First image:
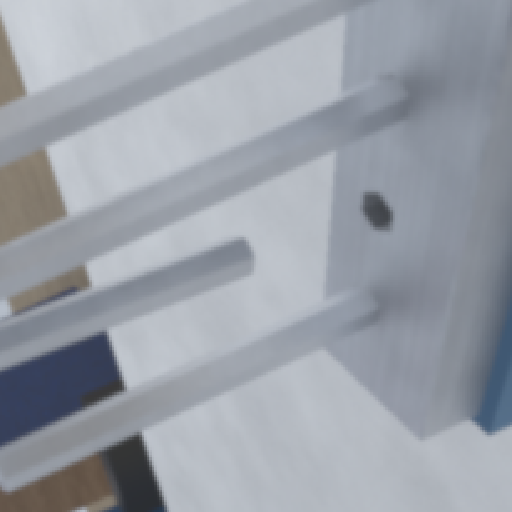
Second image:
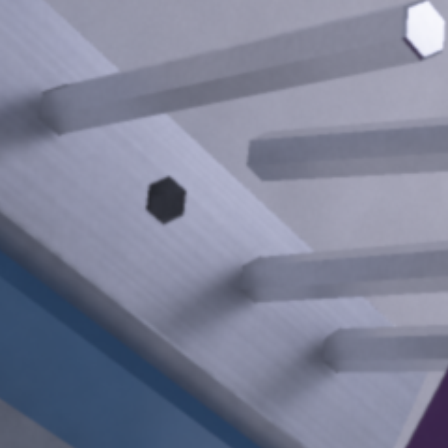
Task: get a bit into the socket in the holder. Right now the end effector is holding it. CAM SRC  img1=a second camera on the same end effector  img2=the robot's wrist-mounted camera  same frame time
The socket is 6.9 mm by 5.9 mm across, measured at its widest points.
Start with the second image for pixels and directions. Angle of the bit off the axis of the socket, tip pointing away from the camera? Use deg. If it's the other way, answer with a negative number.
-4

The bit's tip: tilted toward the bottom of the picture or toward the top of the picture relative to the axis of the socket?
up

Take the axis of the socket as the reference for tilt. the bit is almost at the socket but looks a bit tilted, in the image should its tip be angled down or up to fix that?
its tip should be angled down.

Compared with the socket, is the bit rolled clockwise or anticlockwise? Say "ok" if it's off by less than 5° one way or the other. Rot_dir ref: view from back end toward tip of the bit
ok

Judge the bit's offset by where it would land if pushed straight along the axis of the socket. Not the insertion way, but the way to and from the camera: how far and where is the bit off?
2.2 mm too far from the camera

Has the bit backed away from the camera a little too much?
Yes

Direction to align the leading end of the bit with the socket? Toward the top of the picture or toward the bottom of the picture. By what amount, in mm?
3.9 mm down

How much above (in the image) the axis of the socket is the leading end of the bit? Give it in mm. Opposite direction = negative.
3.9
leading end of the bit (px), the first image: [244, 253]
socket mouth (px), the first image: [377, 211]
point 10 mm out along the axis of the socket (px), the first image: [314, 240]
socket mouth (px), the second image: [166, 200]
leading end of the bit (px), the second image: [262, 156]
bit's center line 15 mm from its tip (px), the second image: [349, 150]
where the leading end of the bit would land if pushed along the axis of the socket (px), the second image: [176, 170]
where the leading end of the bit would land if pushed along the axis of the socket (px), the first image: [355, 203]

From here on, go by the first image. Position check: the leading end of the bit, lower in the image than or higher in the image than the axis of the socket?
higher
